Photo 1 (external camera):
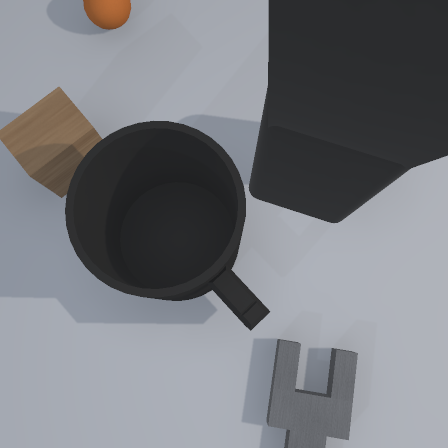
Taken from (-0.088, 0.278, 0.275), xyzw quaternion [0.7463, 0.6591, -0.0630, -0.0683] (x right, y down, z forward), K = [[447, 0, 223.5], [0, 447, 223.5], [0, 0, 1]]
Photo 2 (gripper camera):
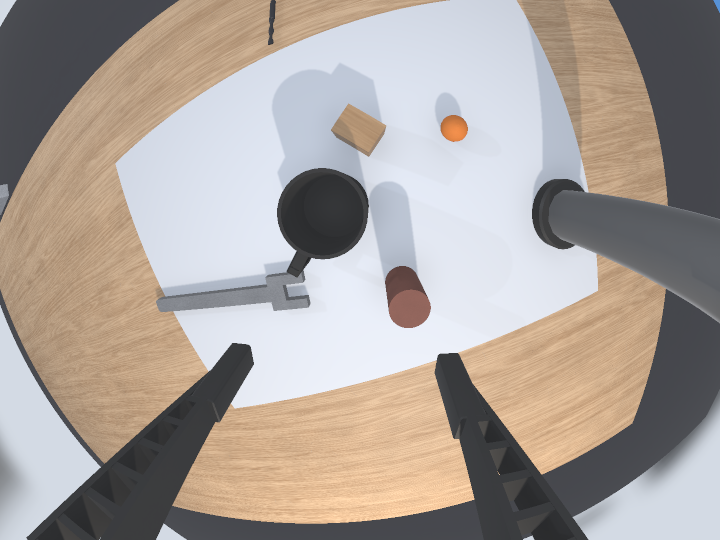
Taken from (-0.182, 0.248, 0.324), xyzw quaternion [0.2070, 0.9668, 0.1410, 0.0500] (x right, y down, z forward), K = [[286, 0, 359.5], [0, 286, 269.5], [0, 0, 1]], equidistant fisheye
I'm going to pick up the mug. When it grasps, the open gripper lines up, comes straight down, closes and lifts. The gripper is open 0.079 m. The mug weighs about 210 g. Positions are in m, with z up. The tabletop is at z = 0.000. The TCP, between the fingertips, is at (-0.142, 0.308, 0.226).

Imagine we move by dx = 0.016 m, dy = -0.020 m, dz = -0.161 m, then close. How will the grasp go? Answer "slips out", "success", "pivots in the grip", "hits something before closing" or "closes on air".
success

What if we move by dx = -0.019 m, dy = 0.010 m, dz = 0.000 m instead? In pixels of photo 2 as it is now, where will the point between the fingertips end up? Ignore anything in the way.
(393, 366)

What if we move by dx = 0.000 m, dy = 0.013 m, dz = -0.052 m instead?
(359, 327)

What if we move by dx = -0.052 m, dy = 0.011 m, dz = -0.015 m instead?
(458, 321)
